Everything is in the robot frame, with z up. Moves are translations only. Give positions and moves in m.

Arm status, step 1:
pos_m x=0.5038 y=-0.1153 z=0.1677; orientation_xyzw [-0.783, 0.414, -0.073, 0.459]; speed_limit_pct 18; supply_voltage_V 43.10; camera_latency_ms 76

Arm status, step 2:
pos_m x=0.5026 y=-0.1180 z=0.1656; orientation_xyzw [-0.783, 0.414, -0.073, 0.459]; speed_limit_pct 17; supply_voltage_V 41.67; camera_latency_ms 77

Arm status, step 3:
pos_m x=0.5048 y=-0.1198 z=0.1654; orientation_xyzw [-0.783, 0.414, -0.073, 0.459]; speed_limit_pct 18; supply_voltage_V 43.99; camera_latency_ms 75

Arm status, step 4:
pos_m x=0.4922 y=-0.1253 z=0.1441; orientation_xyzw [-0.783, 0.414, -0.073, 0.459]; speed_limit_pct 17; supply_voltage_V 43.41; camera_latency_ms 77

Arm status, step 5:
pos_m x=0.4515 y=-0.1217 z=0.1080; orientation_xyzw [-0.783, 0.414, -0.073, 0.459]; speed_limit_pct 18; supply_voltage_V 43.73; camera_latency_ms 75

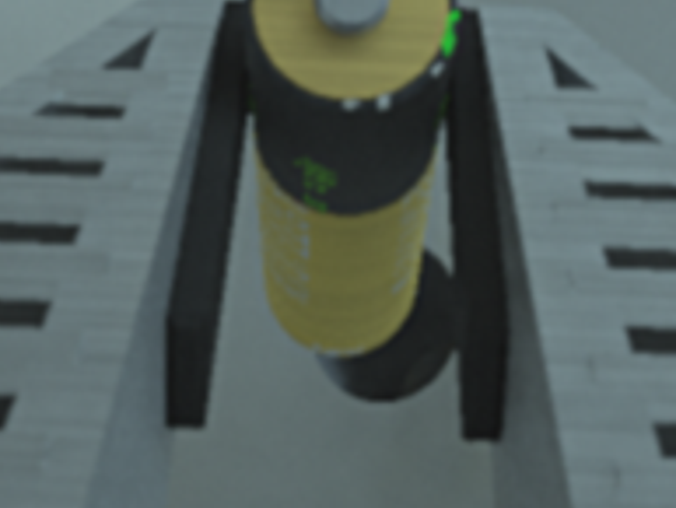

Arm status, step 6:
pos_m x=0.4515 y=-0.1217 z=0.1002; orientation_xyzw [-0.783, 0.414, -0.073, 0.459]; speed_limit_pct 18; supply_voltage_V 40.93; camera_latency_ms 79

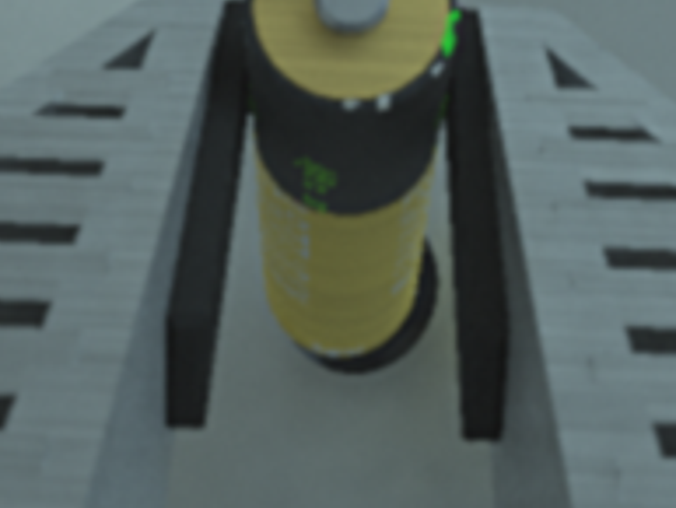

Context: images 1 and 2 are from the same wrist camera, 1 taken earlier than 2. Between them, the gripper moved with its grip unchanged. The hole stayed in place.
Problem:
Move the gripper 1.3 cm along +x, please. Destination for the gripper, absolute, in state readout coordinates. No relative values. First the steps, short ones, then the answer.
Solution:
Now at x=0.4515 y=-0.1217 z=0.1002
Move by x=0.0130 y=0.0000 z=0.0000
x: 0.4515 + 0.0130 = 0.4645
y: -0.1217 + 0.0000 = -0.1217
z: 0.1002 + 0.0000 = 0.1002
Answer: x=0.4645 y=-0.1217 z=0.1002
